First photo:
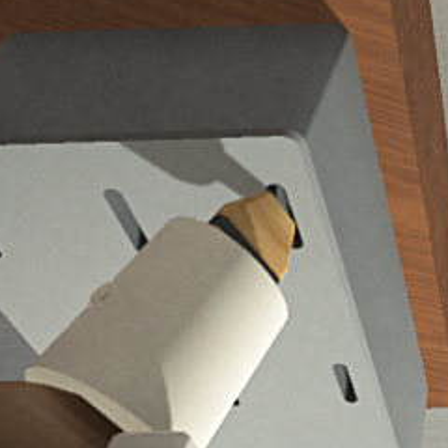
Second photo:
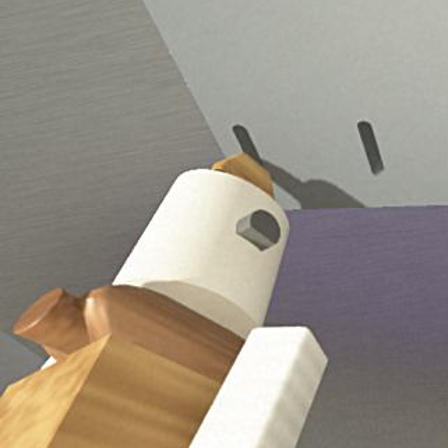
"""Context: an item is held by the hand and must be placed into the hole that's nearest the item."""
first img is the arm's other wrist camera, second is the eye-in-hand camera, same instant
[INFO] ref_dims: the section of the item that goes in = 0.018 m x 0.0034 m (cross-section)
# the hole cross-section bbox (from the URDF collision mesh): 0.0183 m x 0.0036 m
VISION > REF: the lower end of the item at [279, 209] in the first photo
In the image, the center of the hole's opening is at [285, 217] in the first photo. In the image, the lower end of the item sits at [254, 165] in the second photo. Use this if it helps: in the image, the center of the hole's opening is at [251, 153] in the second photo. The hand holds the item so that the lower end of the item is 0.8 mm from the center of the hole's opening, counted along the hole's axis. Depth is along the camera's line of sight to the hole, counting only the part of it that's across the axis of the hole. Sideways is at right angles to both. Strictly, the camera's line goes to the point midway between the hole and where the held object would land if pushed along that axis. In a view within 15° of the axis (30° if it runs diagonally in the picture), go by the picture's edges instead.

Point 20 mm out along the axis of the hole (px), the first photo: [252, 300]
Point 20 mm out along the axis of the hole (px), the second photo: [202, 210]
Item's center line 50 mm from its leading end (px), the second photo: [176, 349]
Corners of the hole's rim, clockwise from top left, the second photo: [230, 125], [244, 125], [270, 179], [257, 180]
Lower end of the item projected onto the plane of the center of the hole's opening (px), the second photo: [256, 163]
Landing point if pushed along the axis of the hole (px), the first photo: [280, 206]
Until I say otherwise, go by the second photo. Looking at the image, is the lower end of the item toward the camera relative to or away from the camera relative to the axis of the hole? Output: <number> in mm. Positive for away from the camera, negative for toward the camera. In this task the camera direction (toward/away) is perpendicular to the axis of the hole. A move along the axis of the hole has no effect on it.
2.0
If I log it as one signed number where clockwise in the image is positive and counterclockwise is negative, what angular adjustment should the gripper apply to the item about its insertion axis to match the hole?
22°
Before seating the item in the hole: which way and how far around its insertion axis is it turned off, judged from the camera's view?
counterclockwise 22°
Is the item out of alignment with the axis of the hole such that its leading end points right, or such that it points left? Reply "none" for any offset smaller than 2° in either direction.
Left
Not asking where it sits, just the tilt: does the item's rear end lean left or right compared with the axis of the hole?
Right
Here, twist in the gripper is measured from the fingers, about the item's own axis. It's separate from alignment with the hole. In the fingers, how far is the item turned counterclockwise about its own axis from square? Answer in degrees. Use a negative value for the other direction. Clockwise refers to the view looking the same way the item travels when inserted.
22
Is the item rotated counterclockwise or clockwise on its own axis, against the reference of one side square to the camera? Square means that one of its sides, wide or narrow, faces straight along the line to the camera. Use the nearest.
Clockwise
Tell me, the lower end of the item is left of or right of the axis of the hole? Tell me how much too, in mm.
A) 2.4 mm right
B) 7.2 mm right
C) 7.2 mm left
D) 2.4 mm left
A
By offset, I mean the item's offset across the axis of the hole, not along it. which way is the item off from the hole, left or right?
right
